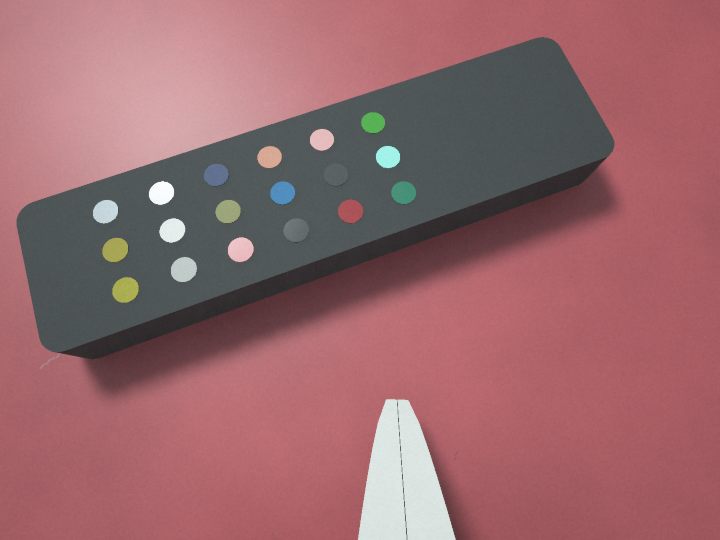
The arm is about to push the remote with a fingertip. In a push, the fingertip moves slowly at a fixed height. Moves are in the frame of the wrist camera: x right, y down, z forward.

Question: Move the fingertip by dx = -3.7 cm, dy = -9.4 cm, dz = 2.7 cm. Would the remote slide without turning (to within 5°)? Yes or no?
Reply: No

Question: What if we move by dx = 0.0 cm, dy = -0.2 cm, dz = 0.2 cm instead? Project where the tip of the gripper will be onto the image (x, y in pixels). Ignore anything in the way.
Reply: [395, 395]

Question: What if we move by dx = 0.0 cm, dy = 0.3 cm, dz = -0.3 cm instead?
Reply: [396, 420]
